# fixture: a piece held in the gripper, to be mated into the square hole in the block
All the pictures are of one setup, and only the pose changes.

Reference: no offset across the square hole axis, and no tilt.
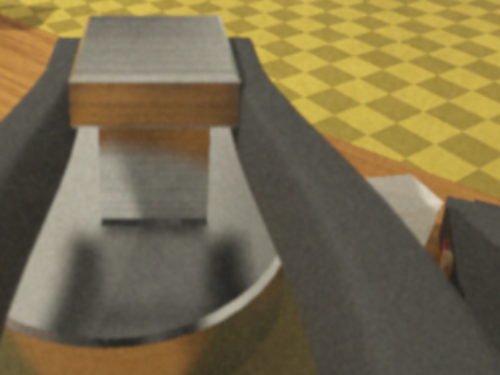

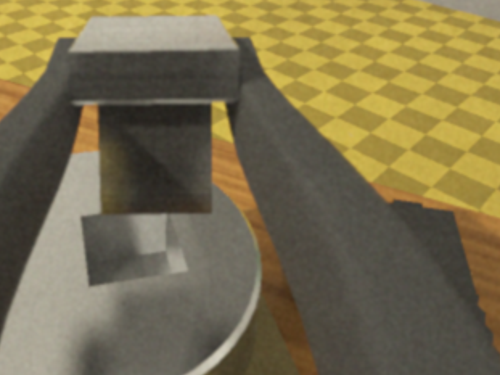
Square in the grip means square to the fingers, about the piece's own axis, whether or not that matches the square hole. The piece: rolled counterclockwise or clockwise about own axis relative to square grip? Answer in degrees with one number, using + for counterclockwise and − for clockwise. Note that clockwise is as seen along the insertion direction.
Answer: 0
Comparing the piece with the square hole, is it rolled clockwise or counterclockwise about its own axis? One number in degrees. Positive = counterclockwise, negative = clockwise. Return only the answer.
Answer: -12
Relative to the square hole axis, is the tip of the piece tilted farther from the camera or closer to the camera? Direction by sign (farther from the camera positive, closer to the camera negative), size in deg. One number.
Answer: -12
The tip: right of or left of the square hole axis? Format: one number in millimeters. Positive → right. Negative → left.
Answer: 6.4
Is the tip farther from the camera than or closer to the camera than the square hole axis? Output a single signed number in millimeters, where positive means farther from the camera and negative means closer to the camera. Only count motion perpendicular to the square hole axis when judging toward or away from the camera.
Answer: -7.7
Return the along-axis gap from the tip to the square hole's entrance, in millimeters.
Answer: 23.4 mm

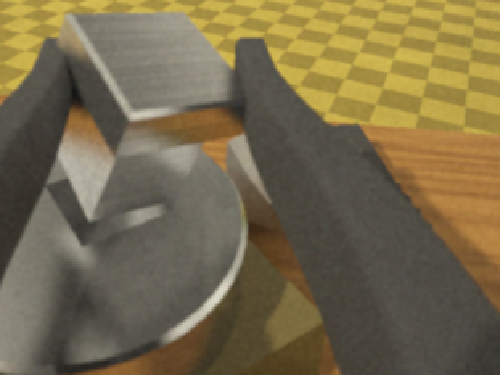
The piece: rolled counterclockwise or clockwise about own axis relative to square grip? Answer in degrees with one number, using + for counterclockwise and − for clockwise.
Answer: 29
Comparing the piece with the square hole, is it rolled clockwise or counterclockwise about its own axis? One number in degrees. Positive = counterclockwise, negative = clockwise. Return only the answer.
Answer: 1
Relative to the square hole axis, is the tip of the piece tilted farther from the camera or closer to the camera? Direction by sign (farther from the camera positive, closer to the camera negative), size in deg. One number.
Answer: 11
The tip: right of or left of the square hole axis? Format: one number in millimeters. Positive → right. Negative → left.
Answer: 1.6
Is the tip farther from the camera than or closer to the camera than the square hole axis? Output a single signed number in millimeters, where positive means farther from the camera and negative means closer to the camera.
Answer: 2.0
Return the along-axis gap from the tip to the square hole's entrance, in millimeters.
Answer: 6.1 mm

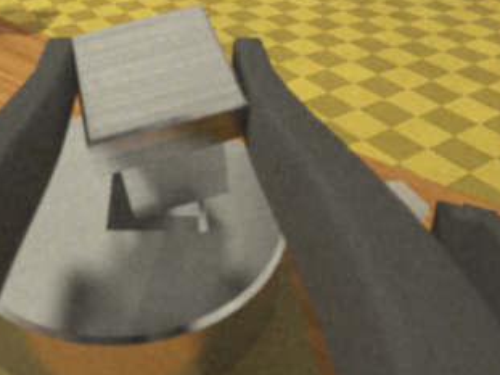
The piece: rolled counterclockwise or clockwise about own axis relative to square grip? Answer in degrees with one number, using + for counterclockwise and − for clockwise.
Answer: 13
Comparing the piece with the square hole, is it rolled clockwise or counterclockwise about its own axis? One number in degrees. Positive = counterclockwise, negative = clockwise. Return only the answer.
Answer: 12
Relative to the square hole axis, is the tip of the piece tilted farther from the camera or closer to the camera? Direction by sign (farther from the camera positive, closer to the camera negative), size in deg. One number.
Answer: 19
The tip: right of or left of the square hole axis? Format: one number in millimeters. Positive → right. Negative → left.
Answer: 3.7
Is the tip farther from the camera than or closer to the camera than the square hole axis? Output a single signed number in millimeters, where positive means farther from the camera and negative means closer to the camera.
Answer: 3.8
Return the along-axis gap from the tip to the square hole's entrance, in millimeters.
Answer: 6.8 mm

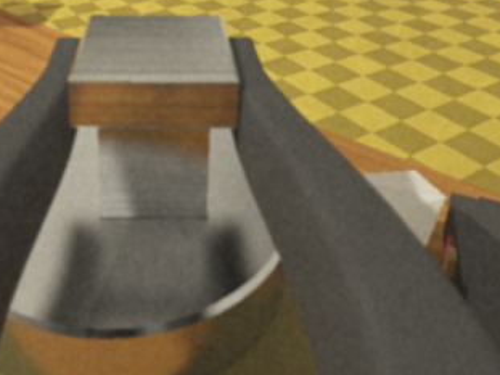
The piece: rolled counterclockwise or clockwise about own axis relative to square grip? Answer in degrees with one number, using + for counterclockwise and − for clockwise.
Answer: -1
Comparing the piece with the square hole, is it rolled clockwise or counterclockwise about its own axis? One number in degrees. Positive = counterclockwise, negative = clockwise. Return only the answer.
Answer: 0
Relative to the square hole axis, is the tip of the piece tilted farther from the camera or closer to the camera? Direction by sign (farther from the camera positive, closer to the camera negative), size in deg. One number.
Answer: 0
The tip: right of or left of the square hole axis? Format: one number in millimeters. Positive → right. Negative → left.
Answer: 0.0
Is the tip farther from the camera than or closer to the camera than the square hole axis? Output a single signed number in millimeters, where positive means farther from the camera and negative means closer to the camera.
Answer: -0.1
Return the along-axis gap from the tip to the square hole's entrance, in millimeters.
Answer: 0.2 mm

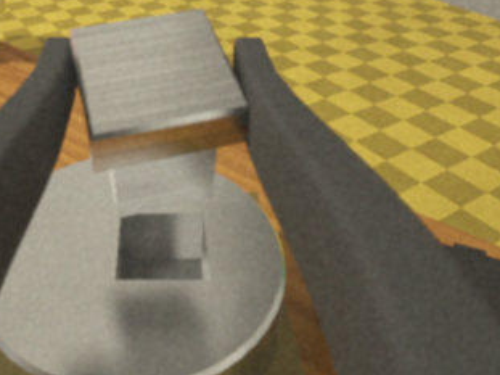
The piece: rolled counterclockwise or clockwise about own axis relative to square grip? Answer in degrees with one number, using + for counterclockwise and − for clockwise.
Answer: 13
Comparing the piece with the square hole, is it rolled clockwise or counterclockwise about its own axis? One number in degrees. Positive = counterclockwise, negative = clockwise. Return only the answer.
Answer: 13
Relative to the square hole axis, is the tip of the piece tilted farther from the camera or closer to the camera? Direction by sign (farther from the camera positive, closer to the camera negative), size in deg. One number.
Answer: 19
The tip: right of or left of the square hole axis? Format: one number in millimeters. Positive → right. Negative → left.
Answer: -2.2
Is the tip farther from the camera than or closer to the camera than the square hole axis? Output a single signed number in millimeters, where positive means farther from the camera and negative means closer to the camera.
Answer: 0.8
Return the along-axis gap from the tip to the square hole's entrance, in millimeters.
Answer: 25.1 mm
